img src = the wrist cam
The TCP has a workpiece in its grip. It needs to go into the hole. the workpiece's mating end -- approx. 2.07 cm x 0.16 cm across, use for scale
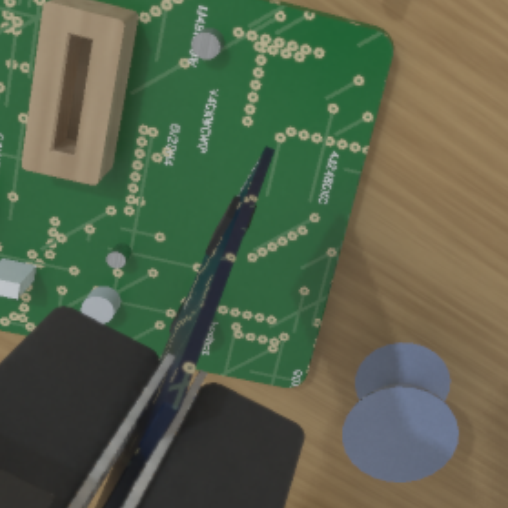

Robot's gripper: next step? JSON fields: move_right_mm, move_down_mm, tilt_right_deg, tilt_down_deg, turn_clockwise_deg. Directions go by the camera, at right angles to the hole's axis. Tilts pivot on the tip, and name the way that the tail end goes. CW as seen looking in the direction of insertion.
{"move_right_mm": -34.3, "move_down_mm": -10.7, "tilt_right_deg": -2, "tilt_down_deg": -1, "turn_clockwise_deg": -15}

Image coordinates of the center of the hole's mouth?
(71, 96)

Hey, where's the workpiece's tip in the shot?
(241, 198)

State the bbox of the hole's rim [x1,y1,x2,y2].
[52, 34, 91, 155]

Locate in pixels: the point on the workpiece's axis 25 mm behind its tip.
(204, 289)

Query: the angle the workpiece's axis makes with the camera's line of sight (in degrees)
30

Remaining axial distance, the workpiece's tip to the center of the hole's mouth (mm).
20.6 mm

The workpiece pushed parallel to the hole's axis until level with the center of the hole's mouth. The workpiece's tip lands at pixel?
(266, 148)

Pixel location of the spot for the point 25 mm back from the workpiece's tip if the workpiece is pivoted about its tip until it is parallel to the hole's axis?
(198, 286)
